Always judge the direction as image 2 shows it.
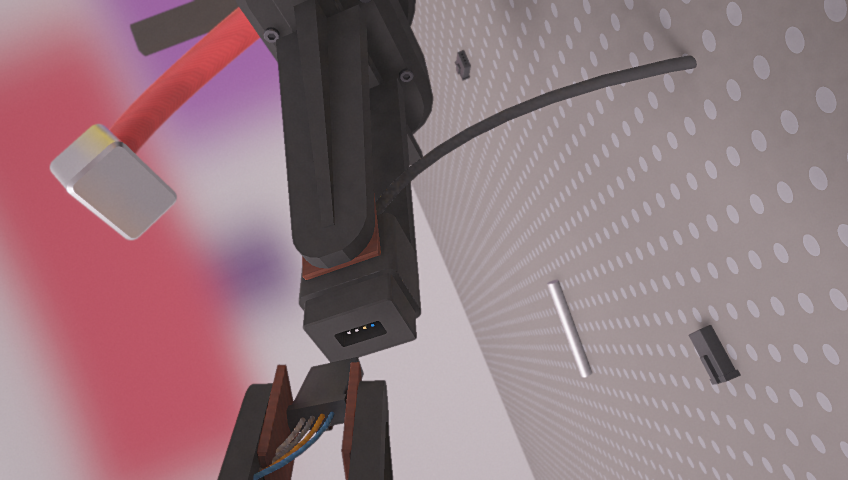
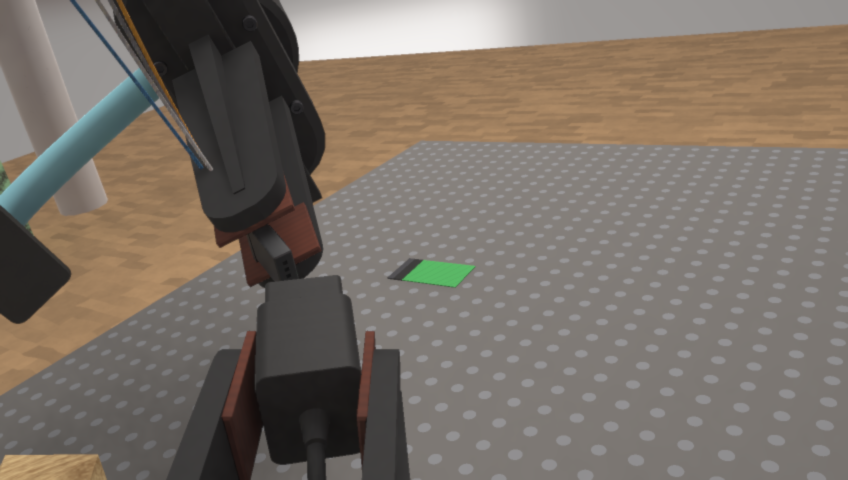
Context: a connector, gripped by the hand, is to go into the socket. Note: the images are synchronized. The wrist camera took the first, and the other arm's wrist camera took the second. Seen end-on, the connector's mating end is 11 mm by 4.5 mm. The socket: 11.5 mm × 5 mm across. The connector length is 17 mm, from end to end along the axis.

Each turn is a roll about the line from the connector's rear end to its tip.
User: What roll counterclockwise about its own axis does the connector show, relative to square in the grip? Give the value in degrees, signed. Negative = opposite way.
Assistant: -14.3
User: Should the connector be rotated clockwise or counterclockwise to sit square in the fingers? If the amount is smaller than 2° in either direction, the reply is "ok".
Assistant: Counterclockwise
